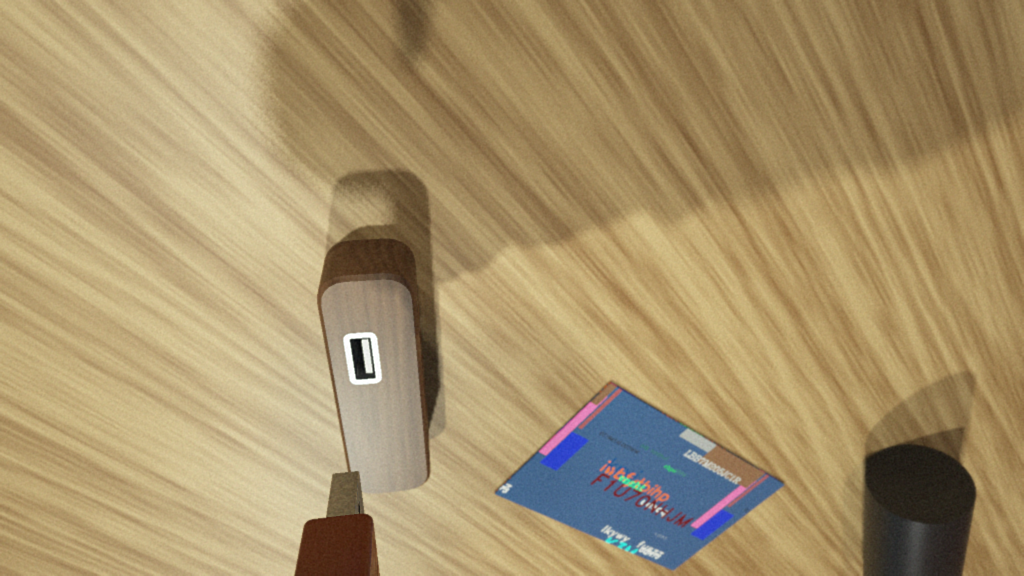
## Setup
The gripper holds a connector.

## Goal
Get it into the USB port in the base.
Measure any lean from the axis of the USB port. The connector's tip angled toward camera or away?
away
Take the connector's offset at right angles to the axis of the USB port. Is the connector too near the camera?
Yes
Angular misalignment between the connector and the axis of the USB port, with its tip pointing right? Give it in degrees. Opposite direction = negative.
1
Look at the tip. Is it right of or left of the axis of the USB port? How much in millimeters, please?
Left, 0.3 mm
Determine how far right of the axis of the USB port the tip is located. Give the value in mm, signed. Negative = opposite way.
-0.3
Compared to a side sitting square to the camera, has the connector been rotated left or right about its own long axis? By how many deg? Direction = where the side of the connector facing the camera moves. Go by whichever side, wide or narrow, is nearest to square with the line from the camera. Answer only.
Left, 11°
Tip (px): (349, 498)
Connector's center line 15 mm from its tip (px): (342, 568)
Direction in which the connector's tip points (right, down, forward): [-0.15, -0.41, 0.90]
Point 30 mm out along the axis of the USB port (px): (354, 457)
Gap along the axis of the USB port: 41.8 mm
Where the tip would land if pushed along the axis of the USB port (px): (362, 349)
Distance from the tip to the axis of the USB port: 2.6 mm
